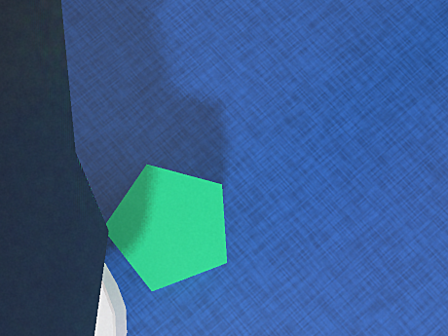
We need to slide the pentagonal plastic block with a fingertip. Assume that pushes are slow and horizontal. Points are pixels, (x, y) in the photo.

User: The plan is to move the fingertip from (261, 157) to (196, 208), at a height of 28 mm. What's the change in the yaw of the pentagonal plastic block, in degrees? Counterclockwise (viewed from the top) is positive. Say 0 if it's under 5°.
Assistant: 0
